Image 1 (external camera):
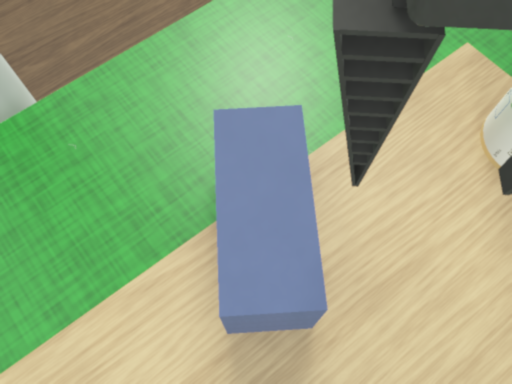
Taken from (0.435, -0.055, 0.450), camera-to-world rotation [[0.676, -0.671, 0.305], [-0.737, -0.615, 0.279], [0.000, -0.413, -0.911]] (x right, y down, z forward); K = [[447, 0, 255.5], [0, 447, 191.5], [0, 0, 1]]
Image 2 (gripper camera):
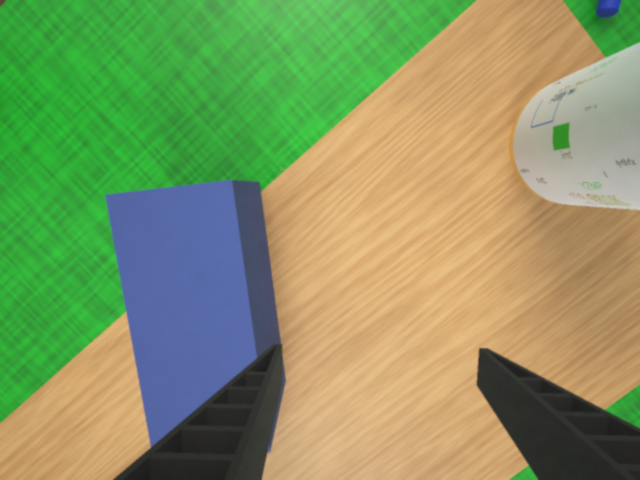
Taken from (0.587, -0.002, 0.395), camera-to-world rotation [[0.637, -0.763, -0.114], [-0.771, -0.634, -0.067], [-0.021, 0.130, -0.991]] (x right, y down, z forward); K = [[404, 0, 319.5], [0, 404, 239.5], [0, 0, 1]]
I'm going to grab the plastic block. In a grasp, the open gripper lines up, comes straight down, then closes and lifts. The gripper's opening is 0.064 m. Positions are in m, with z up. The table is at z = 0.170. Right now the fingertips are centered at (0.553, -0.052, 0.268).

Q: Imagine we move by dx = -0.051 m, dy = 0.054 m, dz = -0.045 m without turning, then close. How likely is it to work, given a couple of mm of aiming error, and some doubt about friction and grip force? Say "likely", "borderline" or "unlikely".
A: likely
